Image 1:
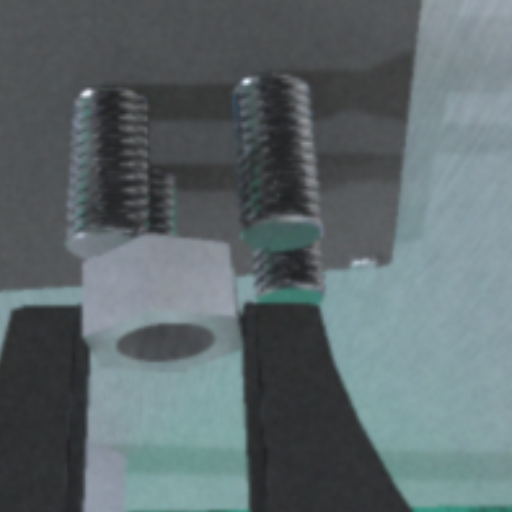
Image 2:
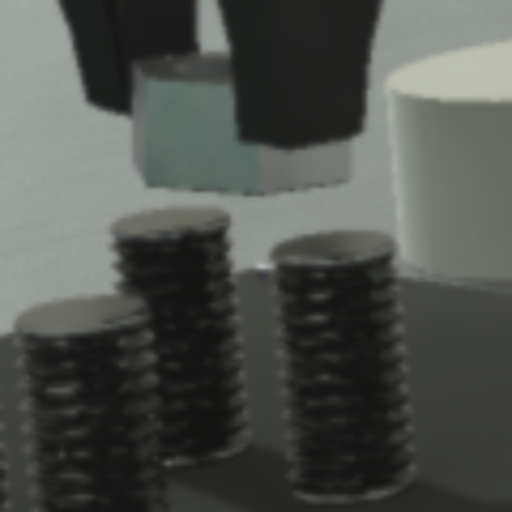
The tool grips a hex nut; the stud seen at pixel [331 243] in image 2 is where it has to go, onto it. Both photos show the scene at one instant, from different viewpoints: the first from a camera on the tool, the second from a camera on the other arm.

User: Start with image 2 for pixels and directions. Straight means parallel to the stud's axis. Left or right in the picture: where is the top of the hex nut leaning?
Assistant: Right
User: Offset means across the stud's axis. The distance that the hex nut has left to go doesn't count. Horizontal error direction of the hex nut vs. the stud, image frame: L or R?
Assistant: L
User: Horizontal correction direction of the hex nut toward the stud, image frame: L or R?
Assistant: R
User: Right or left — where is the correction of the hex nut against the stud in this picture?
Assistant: Right
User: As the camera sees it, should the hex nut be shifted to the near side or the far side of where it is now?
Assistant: the near side
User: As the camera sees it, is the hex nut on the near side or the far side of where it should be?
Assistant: the far side
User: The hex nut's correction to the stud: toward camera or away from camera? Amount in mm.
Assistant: Toward camera, 12 mm.
